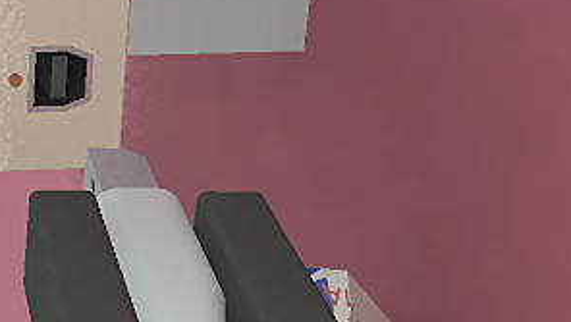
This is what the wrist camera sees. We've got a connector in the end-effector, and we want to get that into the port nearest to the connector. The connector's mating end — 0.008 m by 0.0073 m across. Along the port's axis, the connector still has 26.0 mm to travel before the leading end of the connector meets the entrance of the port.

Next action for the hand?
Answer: Swing the connector's back end 5 degrees to the right and 5 degrees toward the top of the picture, pivoting on its leading end. Move the connector 4 mm toward the top of the picture. Then slide it straight in.
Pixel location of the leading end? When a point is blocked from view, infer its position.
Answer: x=113, y=175
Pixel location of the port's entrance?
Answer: x=60, y=78
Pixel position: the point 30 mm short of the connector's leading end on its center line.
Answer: x=167, y=317
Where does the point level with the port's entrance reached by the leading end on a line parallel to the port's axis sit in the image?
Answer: x=61, y=103
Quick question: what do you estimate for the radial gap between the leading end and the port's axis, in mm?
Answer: 4 mm
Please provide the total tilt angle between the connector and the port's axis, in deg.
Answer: 7 degrees
